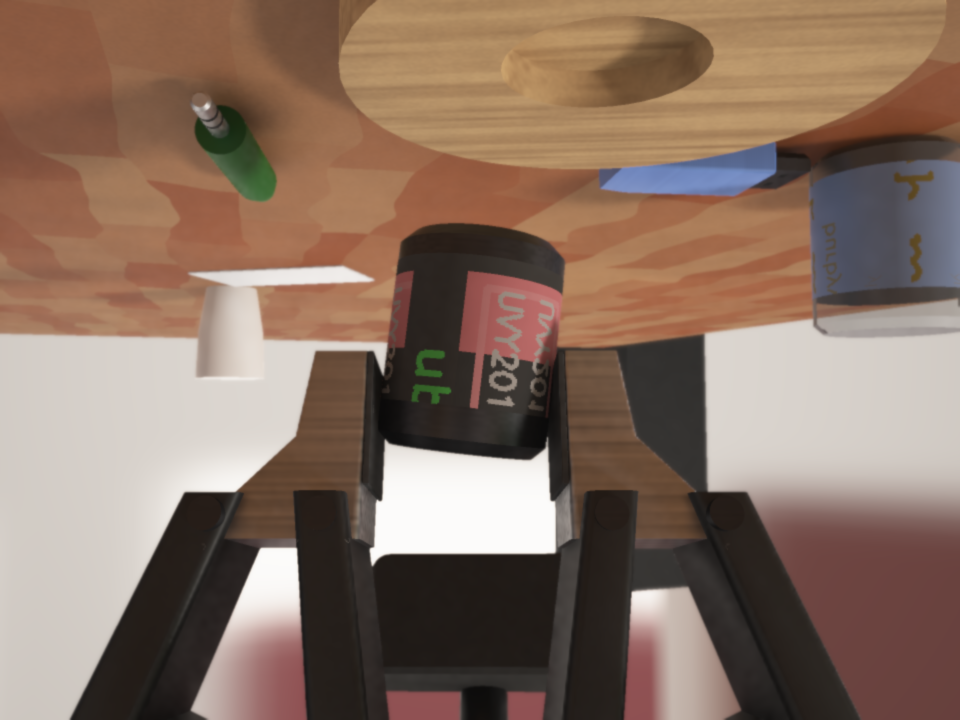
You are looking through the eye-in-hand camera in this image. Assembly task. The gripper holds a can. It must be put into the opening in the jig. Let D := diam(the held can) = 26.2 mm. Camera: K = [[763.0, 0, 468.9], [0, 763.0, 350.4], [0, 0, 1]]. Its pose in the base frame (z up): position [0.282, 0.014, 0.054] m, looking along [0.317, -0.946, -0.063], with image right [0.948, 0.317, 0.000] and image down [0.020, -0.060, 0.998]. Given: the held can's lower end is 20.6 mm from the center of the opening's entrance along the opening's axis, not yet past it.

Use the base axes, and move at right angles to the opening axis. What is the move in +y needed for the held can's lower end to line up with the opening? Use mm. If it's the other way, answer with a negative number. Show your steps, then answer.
Move right ≈ 17.9 mm, along [0.91, 0.41, 0.00]
Move away from the camera ≈ -16.2 mm, along [0.41, -0.91, 0.00]
y: 17.9 × 0.41 + -16.2 × -0.91 = 22.1 mm
Answer: 22.1
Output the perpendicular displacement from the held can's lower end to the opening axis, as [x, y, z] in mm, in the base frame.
[9.8, 22.0, 0.0]
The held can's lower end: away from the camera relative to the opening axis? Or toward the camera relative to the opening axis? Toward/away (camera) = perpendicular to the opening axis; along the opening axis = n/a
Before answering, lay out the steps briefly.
Leading end at (483, 243), opening at (604, 67)
Gap along the axis ≈ 20.6 mm
Pushed straight in, it lands at (483, 115)
Its miss has a component of 43.2 px away from the camera
Scale that way ≈ 2.68 px/mm
Offset = 43.2 / 2.68 = 16.1 mm
Answer: Away
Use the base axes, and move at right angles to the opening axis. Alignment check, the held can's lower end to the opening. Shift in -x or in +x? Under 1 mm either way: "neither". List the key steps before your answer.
Move right ≈ 17.9 mm, along [0.91, 0.41, 0.00]
Move away from the camera ≈ -16.2 mm, along [0.41, -0.91, 0.00]
x: 17.9 × 0.91 + -16.2 × 0.41 = 9.6 mm
Answer: +x
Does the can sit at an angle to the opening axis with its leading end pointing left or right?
Right
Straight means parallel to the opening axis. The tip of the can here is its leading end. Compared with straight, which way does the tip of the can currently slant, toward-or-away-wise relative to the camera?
Away from the camera
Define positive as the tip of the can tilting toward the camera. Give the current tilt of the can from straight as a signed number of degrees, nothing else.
-3
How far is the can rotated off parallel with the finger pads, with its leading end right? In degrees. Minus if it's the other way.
7
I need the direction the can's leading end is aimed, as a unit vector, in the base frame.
[0.12, 0.00, -0.99]
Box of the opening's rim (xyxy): [501, 16, 713, 107]
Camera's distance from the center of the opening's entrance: 11.3 cm
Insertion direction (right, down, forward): [0.00, -1.00, 0.06]
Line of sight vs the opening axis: 66°
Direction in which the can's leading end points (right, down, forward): [0.11, -0.99, 0.10]
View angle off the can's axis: 76°
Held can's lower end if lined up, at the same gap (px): (606, 216)
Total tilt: 7°
